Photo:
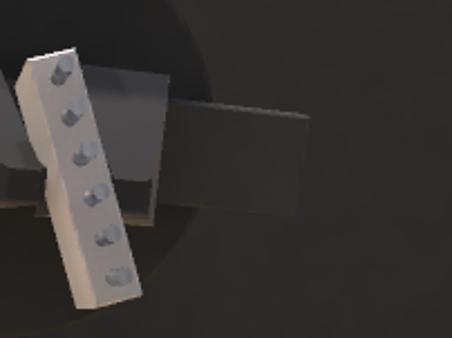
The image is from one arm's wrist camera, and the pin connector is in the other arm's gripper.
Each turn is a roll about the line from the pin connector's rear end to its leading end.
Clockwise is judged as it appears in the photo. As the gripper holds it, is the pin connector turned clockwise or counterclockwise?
Counterclockwise
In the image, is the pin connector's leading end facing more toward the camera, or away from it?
Toward
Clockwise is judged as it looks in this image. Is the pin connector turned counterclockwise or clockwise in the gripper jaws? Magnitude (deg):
20° counterclockwise
